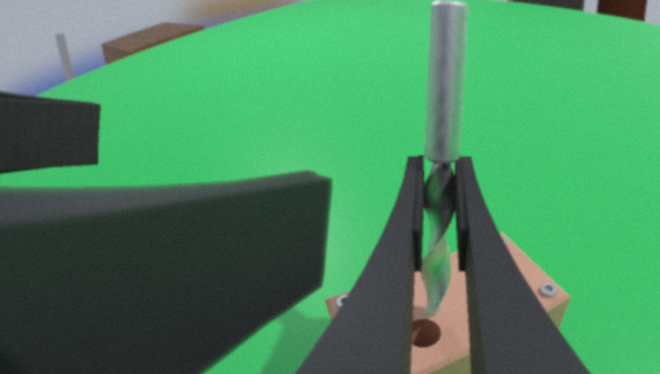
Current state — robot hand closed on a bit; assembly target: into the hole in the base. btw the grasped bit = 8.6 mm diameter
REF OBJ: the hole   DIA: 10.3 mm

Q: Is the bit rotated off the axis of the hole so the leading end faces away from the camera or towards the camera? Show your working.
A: If it were straight, the bit would be seen about 36° from end-on
It's seen about 51° from end-on
Its back end leans 51 - 36 = 15° away from the camera, so its leading end points towards the camera
Answer: towards
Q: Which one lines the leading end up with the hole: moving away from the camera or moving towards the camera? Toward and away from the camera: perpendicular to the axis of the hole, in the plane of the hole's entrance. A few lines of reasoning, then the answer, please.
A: Leading end at (433, 309), hole at (423, 332)
Gap along the axis ≈ 5.6 mm
Pushed straight in, it lands at (433, 320)
Its miss has a component of 12.1 px away from the camera
Scale that way ≈ 2.77 px/mm
Offset = 12.1 / 2.77 = 4.4 mm
Answer: towards
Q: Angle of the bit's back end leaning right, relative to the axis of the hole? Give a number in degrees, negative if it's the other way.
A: 3
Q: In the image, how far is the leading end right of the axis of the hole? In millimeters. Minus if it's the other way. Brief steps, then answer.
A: Leading end at (433, 309), hole at (423, 332)
Gap along the axis ≈ 5.6 mm
Pushed straight in, it lands at (433, 320)
Its miss has a component of 10.6 px right
Scale that way ≈ 3.5 px/mm
Offset = 10.6 / 3.5 = 3.0 mm
Answer: 3.0
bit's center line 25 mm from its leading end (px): (437, 233)
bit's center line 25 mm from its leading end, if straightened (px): (432, 248)
